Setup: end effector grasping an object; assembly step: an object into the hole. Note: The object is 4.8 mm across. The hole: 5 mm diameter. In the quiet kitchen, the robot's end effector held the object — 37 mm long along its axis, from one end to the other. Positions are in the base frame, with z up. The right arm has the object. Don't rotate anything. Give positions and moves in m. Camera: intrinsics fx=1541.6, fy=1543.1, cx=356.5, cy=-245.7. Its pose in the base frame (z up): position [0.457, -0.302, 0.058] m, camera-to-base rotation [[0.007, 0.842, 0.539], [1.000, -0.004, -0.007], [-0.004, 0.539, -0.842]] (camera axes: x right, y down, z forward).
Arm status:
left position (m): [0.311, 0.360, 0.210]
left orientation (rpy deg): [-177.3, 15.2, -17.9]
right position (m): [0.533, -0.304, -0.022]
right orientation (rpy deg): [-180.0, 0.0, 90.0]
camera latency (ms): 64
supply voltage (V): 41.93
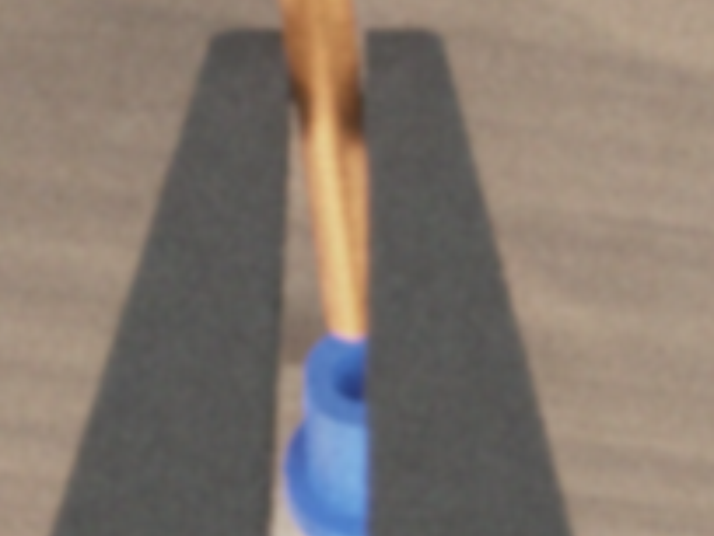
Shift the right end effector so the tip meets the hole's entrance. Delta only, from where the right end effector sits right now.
[0.012, 0.000, -0.004]
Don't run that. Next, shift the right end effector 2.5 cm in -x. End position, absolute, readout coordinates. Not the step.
[0.508, -0.304, -0.022]
